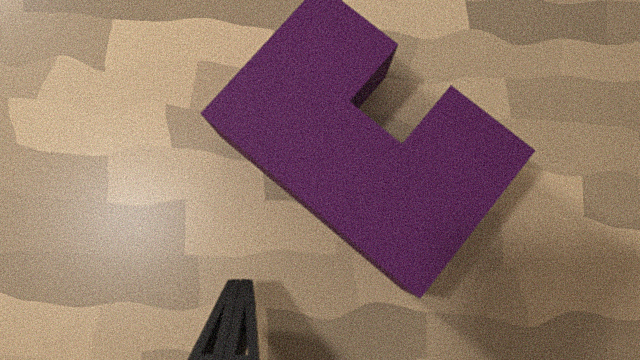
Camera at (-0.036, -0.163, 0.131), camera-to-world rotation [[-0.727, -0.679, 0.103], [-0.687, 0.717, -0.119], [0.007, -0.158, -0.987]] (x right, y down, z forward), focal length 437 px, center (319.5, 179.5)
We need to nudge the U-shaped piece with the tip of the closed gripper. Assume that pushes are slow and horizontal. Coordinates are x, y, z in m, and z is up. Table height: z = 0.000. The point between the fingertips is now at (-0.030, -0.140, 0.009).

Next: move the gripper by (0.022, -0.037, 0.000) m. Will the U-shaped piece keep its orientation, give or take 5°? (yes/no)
no

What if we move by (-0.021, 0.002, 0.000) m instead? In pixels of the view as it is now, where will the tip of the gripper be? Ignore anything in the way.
(292, 356)

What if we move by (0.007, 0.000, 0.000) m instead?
(223, 277)

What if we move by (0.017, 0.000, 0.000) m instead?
(198, 250)
